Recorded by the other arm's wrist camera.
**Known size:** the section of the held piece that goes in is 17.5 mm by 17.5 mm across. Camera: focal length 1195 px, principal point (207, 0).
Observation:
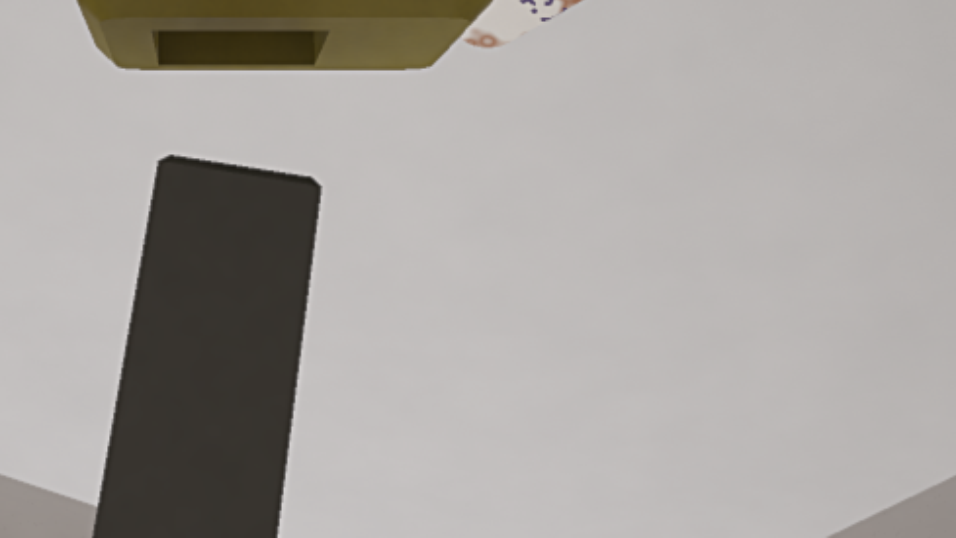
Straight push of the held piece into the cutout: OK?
Not yet. Tilt the held piece's tail end 9° to the right and 5° further from the camera, pivoting on its leading end. Then guide it straight in.
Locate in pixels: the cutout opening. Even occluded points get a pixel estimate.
(238, 48)
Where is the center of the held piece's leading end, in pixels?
(238, 179)
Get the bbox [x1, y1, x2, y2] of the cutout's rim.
[151, 29, 330, 65]
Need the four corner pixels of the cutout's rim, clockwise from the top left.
(151, 29), (330, 29), (314, 65), (158, 65)
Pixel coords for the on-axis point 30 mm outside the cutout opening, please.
(240, 317)
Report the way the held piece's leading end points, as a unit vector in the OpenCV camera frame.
[0.16, -0.93, 0.33]
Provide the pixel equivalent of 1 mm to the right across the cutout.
8.7
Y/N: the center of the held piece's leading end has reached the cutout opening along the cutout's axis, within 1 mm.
no
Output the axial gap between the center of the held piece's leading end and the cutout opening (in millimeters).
15
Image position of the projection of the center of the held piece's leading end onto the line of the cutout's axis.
(239, 178)
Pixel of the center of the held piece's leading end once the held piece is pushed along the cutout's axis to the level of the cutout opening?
(237, 49)
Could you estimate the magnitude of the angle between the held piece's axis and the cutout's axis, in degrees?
10
